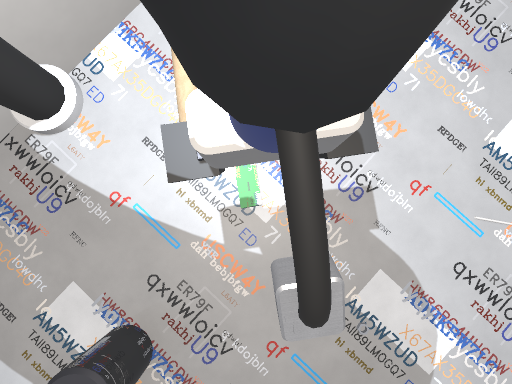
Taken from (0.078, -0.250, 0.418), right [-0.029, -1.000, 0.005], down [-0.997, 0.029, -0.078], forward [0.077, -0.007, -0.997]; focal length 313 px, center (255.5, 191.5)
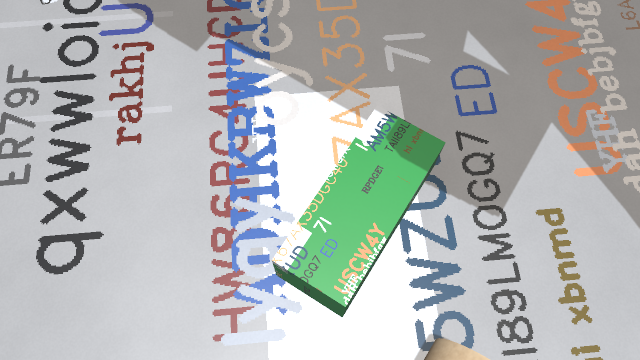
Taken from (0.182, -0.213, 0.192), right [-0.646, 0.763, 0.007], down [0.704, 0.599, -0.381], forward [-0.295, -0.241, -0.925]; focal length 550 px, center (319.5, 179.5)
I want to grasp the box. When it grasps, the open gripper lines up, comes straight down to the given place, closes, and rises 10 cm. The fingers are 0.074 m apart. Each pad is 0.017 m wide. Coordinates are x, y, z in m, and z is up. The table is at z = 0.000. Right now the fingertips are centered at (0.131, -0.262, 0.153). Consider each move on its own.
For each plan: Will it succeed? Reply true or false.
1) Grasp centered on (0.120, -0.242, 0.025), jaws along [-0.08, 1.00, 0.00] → false
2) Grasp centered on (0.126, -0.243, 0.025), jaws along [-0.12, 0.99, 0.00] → false
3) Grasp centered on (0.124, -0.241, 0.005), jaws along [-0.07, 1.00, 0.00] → true
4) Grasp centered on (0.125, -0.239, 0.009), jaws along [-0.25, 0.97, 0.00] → true
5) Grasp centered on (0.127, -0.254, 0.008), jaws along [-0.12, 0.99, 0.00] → true
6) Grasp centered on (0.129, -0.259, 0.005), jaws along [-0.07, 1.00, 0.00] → true
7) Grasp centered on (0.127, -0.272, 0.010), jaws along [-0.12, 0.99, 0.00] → false
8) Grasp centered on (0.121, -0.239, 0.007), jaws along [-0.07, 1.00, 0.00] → true
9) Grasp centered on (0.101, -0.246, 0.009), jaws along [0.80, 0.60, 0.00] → false
